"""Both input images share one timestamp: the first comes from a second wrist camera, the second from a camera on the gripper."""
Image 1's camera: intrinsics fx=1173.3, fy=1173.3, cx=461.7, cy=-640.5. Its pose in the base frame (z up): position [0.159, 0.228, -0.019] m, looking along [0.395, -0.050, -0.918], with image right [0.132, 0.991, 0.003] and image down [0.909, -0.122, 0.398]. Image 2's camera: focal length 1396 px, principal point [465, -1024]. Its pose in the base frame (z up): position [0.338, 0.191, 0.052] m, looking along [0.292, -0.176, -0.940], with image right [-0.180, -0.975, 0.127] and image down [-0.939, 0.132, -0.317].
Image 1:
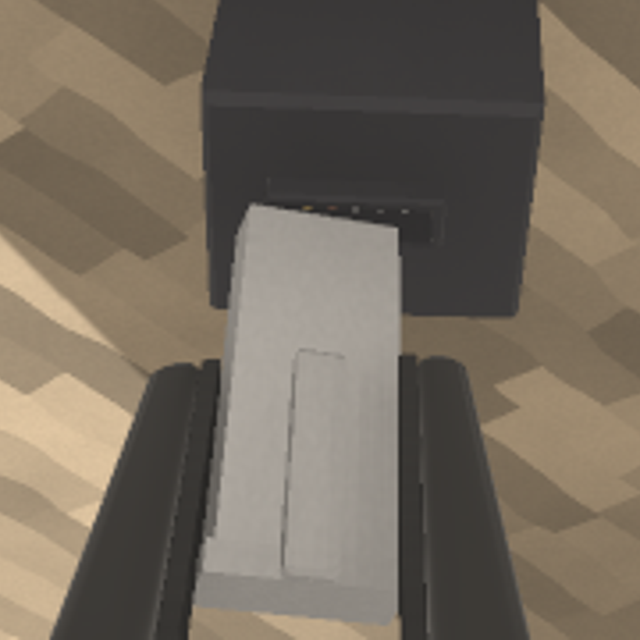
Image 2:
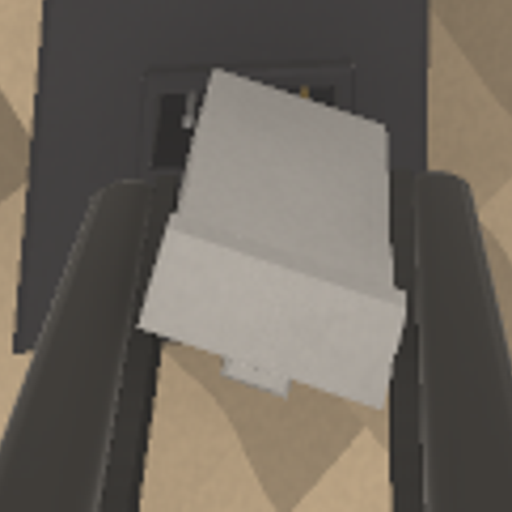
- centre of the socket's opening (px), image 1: [354, 224]
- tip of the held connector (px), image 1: [318, 228]
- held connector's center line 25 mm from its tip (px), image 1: [300, 558]
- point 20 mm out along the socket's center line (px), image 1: [336, 474]
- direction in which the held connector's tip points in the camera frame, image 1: [-0.05, -0.40, 0.91]
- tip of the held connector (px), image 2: [290, 129]
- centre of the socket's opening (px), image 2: [247, 127]
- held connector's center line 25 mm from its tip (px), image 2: [275, 296]
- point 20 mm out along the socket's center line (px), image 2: [241, 253]
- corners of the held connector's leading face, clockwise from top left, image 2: [214, 66], [385, 124], [367, 193], [193, 135]
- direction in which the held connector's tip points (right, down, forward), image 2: [-0.08, 0.32, 0.94]
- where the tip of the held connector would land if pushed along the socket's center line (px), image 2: [290, 126]
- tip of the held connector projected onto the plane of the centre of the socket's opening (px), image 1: [319, 222]

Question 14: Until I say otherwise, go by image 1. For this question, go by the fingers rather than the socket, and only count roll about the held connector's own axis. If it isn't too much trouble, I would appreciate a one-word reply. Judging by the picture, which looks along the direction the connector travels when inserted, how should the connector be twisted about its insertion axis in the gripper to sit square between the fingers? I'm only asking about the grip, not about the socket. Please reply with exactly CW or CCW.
CCW

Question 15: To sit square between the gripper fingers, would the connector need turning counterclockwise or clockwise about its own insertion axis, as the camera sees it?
Counterclockwise

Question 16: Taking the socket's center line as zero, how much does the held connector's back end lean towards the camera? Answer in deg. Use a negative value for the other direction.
0

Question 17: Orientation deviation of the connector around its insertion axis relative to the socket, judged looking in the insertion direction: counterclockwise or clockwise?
clockwise

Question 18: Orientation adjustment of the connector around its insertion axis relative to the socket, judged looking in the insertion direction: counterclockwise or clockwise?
counterclockwise

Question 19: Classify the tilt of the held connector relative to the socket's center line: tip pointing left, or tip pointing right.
left

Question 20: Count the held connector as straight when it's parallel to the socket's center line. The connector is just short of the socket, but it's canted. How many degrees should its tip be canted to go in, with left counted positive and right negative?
-3°
